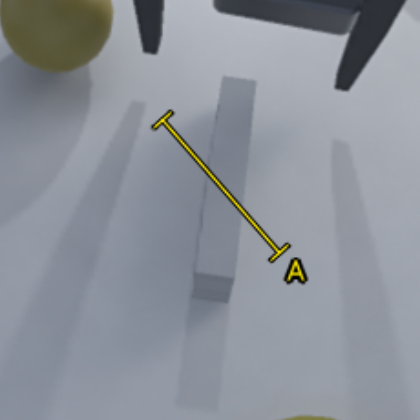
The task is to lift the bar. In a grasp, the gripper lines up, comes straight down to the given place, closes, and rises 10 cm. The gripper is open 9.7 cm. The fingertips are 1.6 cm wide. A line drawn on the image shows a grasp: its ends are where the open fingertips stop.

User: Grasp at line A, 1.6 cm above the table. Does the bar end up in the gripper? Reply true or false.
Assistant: true
